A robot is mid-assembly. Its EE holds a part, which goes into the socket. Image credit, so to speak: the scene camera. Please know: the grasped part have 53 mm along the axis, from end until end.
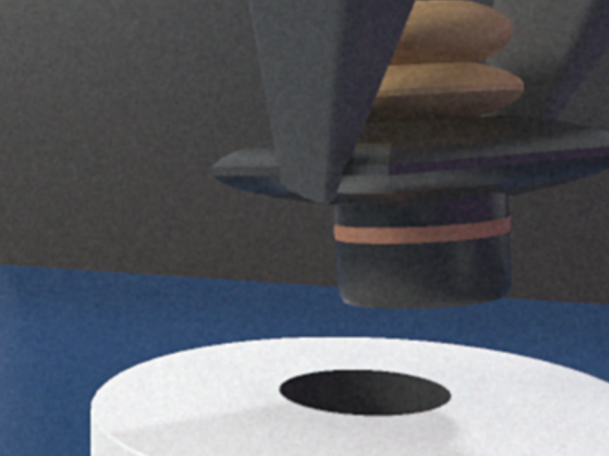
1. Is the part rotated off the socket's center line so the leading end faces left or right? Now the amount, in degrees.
5 degrees right
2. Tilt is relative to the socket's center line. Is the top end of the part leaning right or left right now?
Left
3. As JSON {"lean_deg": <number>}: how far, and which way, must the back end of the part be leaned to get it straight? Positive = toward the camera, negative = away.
{"lean_deg": 3}
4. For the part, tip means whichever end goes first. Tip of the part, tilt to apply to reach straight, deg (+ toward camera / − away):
-3°
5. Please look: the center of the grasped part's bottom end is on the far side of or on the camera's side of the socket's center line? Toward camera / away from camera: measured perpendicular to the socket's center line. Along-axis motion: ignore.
Camera's side
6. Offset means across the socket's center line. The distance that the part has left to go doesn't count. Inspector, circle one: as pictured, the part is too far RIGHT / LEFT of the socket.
Right
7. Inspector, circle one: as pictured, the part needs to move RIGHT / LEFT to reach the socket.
Left
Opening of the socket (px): (364,390)
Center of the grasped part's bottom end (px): (424,295)
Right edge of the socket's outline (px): (451,395)
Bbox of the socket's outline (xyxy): [278, 369, 451, 416]
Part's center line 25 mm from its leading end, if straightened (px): (429,160)
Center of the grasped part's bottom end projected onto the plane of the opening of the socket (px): (421,397)
